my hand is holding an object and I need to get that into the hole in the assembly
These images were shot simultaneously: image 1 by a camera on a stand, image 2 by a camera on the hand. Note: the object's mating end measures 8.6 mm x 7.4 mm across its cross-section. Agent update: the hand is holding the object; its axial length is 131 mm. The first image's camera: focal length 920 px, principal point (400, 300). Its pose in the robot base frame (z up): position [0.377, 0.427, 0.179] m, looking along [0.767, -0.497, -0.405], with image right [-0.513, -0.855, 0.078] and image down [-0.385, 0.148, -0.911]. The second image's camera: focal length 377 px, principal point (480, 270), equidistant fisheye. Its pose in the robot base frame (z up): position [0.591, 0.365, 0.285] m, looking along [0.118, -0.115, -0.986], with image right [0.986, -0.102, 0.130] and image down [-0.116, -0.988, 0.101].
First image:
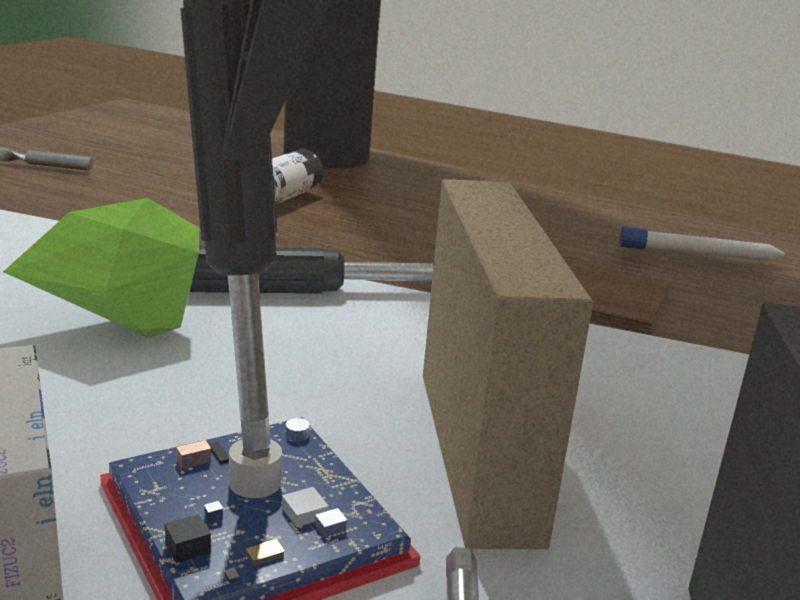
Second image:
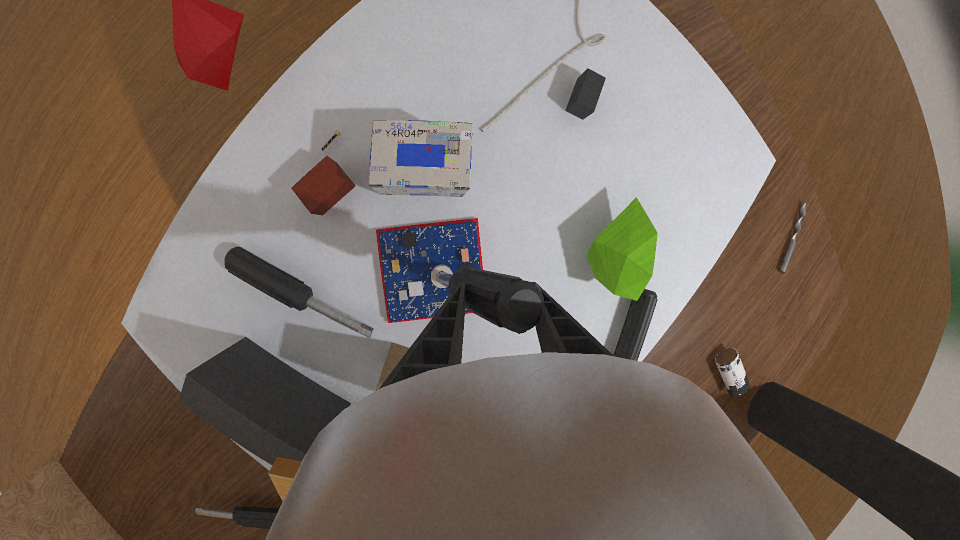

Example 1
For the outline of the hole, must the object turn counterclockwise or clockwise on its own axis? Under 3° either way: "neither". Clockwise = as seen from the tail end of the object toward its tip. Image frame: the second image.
Counterclockwise

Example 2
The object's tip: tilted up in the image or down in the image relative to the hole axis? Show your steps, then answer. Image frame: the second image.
Tip at (441, 277)
50 mm back along its center line: (461, 285)
If it were straight, that would be at (443, 288)
The difference has a component of 2.5 px up in the image
At about 1.73 px/mm, that's 2.5 / 1.73 = 1.4 mm
Its tail end leans asin(1.4 / 50) = 2° that way, so its tip points down in the image
Answer: Down

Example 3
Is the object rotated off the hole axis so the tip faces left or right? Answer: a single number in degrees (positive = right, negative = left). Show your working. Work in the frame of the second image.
Tip at (441, 277)
50 mm back along its center line: (461, 285)
If it were straight, that would be at (443, 288)
The difference has a component of 18.3 px right
At about 1.75 px/mm, that's 18.3 / 1.75 = 10.5 mm
Its tail end leans asin(10.5 / 50) = 12° that way, so its tip points left
Answer: -12
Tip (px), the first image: (257, 447)
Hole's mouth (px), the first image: (255, 451)
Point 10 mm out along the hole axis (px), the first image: (256, 422)
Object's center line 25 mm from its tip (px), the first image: (250, 368)
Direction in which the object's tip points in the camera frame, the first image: [0.04, 0.97, 0.24]
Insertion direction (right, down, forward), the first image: [-0.08, 0.91, 0.40]
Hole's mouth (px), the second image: (442, 277)
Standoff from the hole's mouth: 1.8 mm
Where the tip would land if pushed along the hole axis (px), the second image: (441, 277)
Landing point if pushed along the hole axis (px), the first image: (256, 452)
